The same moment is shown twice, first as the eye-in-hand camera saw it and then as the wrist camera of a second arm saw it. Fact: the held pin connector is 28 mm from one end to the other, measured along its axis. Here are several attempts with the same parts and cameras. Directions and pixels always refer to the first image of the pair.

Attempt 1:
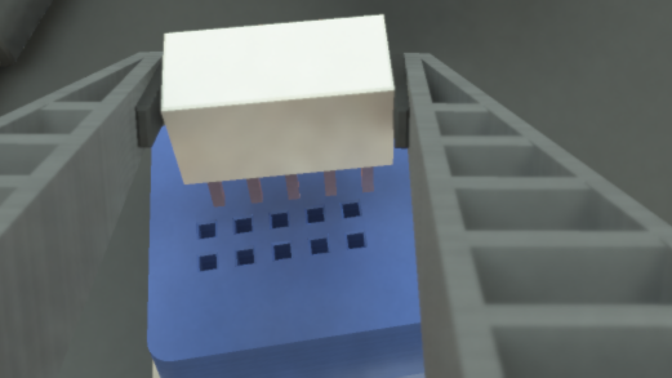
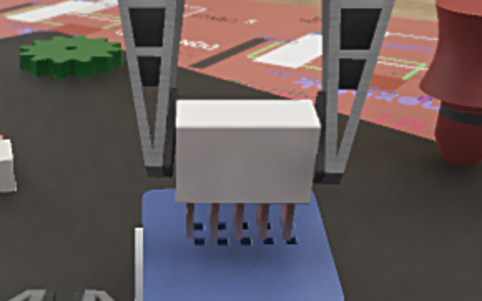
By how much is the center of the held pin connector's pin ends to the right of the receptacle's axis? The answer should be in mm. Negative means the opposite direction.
2.9

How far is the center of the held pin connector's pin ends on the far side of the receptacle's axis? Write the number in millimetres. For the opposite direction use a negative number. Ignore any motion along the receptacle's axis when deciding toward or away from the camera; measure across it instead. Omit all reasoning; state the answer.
5.0

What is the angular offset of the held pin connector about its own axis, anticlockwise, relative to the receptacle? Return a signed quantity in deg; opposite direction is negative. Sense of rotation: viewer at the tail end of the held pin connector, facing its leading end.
-2.7

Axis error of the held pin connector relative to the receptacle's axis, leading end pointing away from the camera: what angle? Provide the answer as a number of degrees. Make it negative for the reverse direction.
6.8

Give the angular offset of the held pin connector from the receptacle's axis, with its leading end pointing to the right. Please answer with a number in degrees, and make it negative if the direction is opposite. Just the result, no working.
0.0

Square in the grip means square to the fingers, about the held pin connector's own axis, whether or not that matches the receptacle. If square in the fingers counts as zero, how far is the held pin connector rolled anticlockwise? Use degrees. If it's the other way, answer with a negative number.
5.8

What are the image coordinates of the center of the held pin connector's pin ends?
[293, 178]

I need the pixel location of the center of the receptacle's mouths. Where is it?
[280, 234]

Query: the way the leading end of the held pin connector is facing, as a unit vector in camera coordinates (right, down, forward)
[0.01, 0.64, 0.77]

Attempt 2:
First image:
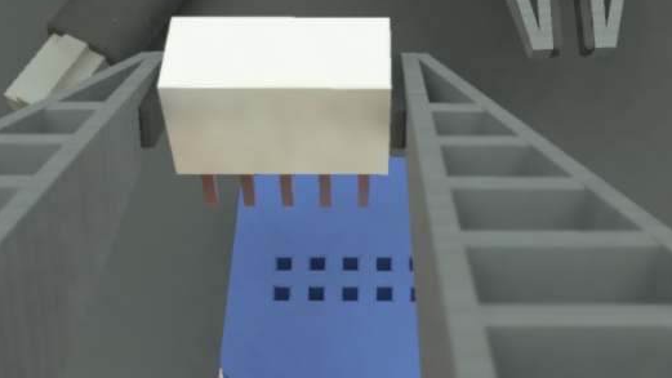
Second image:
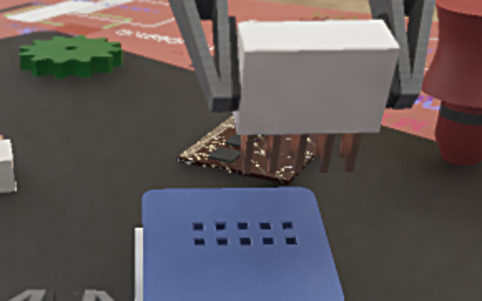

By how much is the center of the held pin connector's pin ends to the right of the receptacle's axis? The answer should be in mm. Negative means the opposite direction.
-8.2

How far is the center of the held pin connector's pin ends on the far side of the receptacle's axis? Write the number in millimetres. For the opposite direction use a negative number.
2.2

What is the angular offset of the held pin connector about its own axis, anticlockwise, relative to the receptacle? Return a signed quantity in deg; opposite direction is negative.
0.0

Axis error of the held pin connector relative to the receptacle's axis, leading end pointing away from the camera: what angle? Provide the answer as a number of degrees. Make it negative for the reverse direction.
2.1

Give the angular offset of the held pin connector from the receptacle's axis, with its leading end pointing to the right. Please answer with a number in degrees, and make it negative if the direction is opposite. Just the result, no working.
0.2

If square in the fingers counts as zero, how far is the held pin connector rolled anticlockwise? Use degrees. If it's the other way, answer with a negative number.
0.0

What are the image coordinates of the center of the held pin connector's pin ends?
[289, 186]

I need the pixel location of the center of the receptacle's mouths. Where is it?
[350, 277]

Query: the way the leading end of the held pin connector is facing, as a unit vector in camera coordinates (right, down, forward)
[-0.01, 0.71, 0.70]

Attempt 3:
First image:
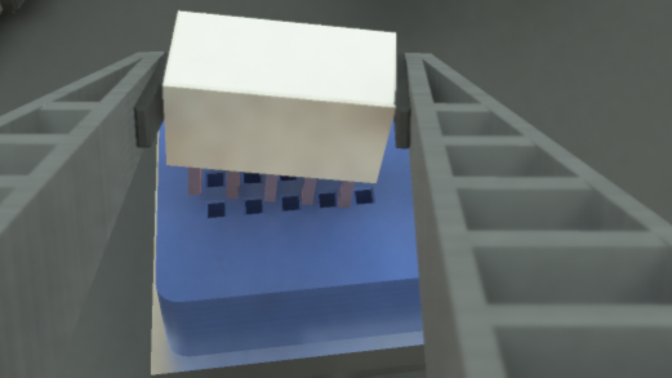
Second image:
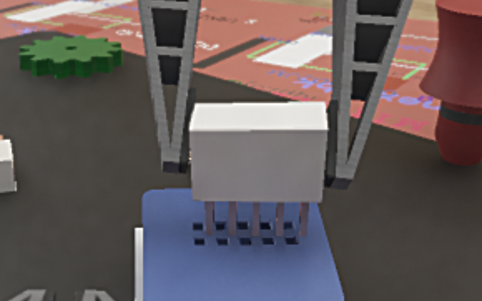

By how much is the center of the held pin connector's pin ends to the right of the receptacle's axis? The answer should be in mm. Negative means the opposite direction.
-2.4

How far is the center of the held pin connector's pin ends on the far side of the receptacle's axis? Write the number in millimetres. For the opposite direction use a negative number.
0.0

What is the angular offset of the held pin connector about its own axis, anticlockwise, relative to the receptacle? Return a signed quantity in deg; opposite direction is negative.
-8.7

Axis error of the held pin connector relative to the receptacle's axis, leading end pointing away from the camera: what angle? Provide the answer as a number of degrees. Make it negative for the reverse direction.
5.7

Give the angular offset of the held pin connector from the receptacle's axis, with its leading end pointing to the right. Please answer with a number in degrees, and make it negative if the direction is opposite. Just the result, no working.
-4.5

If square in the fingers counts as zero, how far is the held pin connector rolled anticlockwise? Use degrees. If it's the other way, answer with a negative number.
-1.2

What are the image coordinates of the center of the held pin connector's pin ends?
[271, 180]

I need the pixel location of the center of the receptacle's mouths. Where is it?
[289, 187]

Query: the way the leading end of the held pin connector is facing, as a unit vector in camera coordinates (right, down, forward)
[-0.13, 0.66, 0.74]

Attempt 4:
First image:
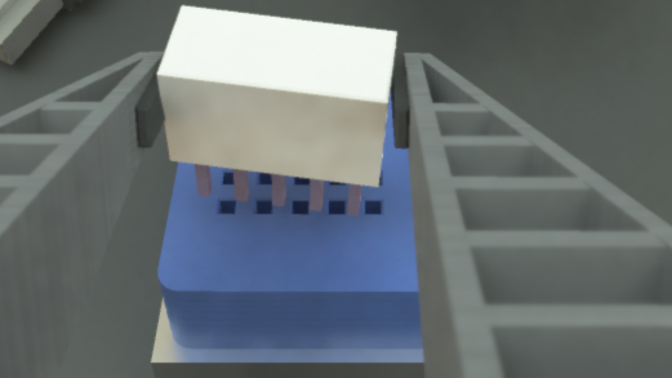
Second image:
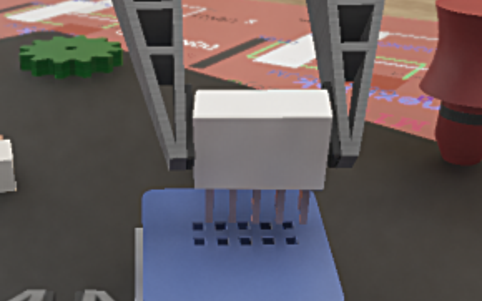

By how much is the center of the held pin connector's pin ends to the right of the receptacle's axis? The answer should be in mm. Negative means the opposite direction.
-2.5

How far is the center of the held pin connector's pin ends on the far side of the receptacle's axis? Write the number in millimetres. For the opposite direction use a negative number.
-1.7

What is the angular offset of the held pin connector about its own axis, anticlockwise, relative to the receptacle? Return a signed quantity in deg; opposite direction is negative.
-6.5

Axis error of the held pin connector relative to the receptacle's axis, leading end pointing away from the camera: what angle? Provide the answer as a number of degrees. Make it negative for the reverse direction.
4.6

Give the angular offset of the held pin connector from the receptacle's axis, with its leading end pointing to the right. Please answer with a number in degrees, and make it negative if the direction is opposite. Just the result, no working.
-2.2

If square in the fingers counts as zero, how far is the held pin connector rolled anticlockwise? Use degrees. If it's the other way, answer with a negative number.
-6.6

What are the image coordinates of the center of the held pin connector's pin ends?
[282, 185]

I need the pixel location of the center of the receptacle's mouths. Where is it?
[301, 191]

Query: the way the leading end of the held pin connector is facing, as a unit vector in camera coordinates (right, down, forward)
[-0.06, 0.71, 0.71]

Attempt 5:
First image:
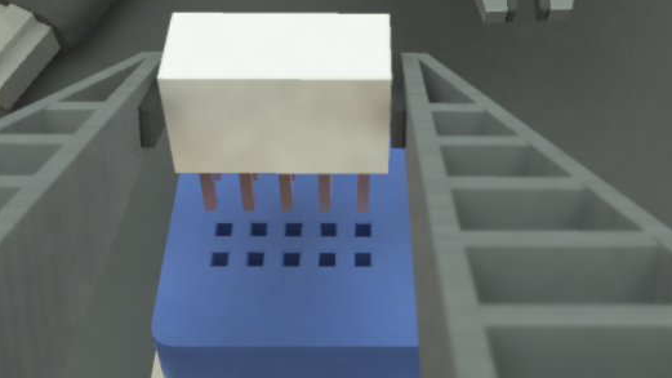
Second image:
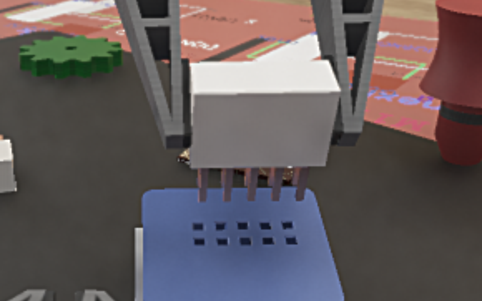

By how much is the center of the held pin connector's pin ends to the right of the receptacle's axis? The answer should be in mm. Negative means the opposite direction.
0.0

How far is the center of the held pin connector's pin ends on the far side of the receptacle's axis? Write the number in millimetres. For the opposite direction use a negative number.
0.0

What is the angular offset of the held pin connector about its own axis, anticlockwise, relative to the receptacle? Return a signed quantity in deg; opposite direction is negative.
0.0

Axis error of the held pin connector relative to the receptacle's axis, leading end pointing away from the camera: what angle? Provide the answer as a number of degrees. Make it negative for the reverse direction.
0.0

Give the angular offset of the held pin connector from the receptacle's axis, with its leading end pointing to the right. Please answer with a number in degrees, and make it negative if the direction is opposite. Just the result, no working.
0.0

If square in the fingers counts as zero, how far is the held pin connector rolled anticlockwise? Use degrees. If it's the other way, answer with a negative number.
0.0

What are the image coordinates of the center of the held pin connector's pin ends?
[288, 191]

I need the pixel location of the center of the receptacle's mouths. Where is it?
[292, 243]

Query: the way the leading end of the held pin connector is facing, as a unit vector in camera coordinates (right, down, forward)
[-0.01, 0.76, 0.65]
